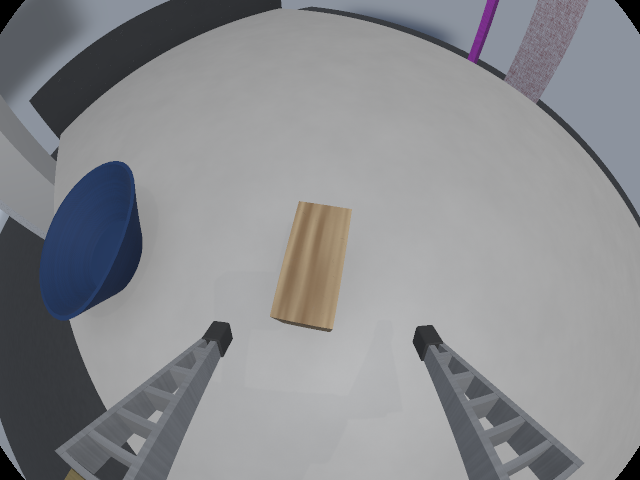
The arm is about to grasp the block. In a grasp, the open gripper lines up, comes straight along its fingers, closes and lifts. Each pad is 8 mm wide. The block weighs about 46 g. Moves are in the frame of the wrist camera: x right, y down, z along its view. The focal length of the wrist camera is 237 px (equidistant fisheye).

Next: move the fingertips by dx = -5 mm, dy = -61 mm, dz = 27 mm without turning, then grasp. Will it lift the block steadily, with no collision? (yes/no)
yes
